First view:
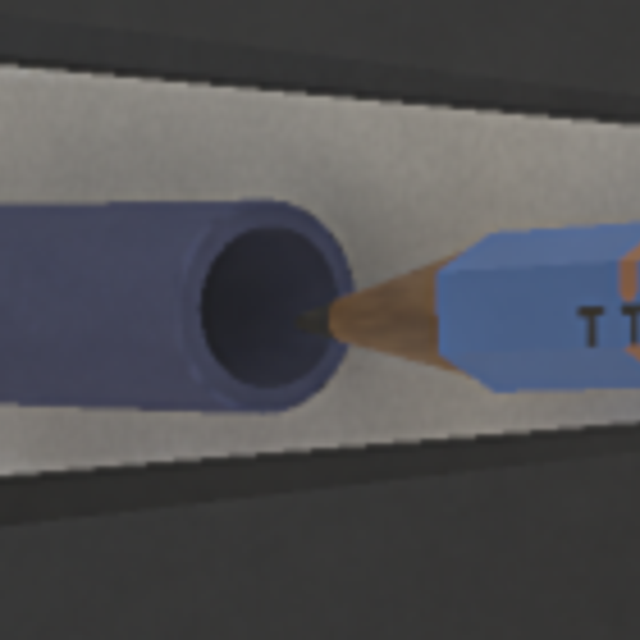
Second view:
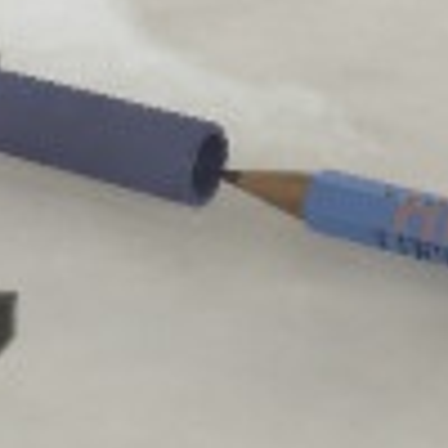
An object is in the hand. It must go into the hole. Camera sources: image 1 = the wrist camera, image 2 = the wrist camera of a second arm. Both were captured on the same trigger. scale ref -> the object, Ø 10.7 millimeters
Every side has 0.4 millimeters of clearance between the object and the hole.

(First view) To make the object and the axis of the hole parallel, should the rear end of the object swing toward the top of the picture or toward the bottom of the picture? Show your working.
Leading end at [301, 322]
20 mm back along its center line: [511, 311]
If it were straight, that would be at [510, 325]
The difference has a component of 13.8 px toward the top of the picture
At about 15.02 px/mm, that's 13.8 / 15.02 = 0.9 mm
Its rear end leans asin(0.9 / 20) = 3° that way, so its leading end points toward the bottom of the picture
Answer: Down

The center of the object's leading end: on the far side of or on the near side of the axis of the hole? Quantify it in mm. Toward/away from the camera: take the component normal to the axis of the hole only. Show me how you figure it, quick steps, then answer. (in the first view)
The first view: leading end at [301, 322], hole at [271, 307]
The second view: leading end at [217, 173], hole at [208, 165]
Let g be the gap along the axis, d the offset away from the first view's camera, and s the offset downward in the first view
s ≈ 1.0 mm
In the first view it looks 1.9 mm out along the axis: 0.63 g + 0.78 d = 1.9
In the second view it looks 1.9 mm out along the axis: 0.9 g + 0.18 d - 0.39 s = 1.9
Solving: g = 2.5 mm, d = 0.5 mm
Answer: 0.5 mm to the far side

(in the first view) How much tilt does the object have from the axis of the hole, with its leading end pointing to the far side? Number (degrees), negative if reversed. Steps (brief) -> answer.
If it were straight, the object would be seen about 39° from end-on
It's seen about 40° from end-on
Its rear end leans 40 - 39 = 1° to the far side, so its leading end points to the near side
Answer: -1
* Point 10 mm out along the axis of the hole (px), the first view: [371, 308]
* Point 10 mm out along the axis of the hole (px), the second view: [260, 179]
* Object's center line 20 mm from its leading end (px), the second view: [325, 201]
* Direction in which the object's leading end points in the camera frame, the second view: [-0.88, -0.18, 0.44]
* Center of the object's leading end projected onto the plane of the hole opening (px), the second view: [205, 170]
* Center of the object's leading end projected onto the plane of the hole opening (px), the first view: [277, 322]
